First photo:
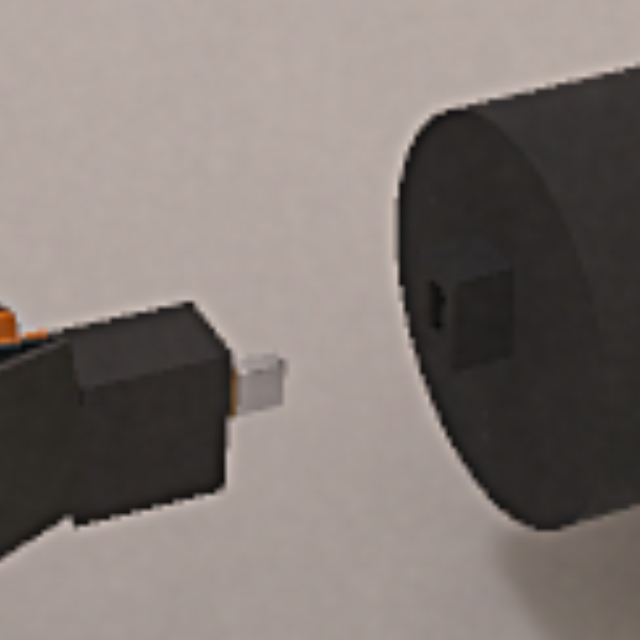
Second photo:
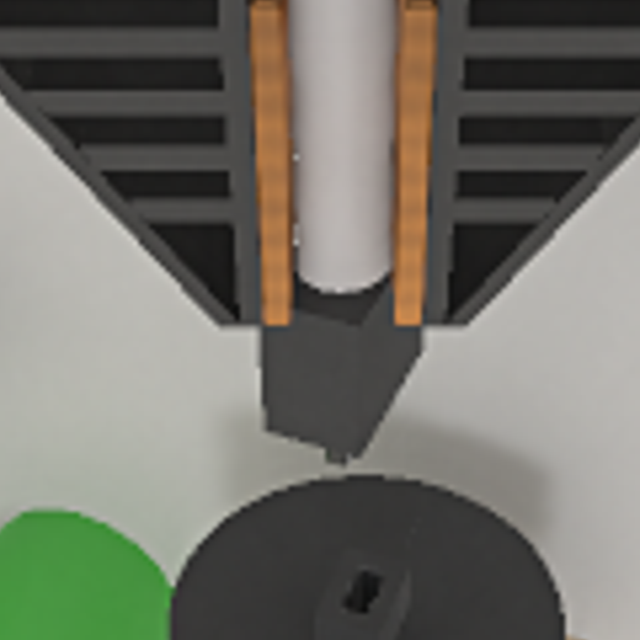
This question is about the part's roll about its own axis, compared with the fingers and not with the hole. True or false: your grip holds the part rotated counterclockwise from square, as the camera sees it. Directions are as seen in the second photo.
False
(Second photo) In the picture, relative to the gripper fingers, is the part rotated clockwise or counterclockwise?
It's rotated clockwise.
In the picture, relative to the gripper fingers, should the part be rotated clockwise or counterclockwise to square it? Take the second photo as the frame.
It should be rotated counterclockwise.
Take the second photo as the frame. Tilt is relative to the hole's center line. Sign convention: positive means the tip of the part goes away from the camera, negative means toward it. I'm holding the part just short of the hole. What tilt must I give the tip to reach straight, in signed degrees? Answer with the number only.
-2
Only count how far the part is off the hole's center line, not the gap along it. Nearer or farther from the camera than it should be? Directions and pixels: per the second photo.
farther
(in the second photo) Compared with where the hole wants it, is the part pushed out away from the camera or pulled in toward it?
Pushed out
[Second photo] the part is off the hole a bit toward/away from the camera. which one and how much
away, 2 mm
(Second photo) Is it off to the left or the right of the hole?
left
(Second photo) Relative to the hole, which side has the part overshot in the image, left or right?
Left
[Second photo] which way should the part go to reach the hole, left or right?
right
